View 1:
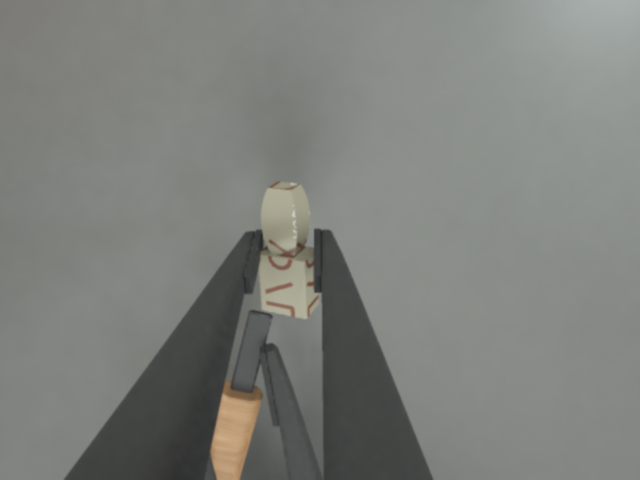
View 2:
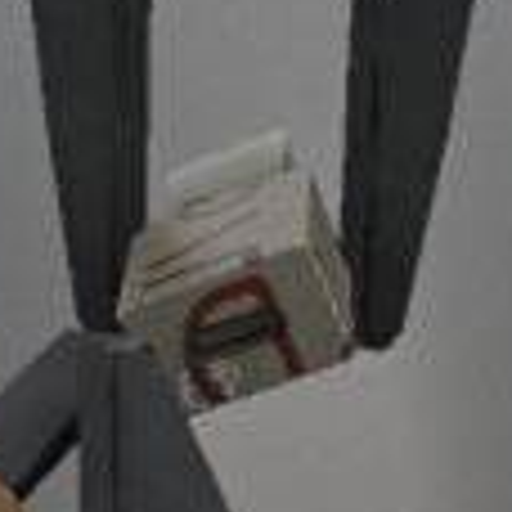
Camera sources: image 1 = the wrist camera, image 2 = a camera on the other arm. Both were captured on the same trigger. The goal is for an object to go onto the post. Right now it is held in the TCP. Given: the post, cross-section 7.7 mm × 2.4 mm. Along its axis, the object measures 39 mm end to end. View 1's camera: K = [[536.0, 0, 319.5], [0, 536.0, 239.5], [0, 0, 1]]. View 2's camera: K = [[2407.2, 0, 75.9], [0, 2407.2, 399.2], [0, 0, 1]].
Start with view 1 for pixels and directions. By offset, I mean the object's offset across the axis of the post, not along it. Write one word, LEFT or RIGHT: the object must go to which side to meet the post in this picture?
LEFT
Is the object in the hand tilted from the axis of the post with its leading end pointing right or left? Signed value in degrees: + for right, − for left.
16.2
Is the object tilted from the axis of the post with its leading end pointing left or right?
Right
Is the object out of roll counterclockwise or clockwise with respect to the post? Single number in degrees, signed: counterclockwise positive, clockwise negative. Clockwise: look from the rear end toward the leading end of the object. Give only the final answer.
-23.1
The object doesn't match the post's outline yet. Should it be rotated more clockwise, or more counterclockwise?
It should be rotated more counterclockwise.
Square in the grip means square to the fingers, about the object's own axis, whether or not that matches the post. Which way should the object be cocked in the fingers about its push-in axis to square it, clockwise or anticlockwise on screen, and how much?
anticlockwise, 23.1°
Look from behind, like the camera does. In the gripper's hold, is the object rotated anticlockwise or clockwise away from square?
It's rotated clockwise by 23.1 degrees.
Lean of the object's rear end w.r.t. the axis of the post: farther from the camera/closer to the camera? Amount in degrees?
Farther, 0.5°
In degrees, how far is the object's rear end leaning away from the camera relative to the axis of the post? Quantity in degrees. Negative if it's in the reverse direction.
0.5
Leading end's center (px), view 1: (290, 307)
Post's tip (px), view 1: (261, 312)
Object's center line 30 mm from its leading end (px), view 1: (285, 217)
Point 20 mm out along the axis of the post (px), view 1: (275, 257)
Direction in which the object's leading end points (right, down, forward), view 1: [0.02, 0.92, 0.40]
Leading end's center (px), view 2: (234, 335)
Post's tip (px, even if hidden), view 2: (108, 345)
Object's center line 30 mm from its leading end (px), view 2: (244, 212)
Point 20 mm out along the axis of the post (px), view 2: (194, 257)
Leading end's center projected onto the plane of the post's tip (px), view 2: (215, 357)
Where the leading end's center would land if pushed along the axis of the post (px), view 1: (287, 319)
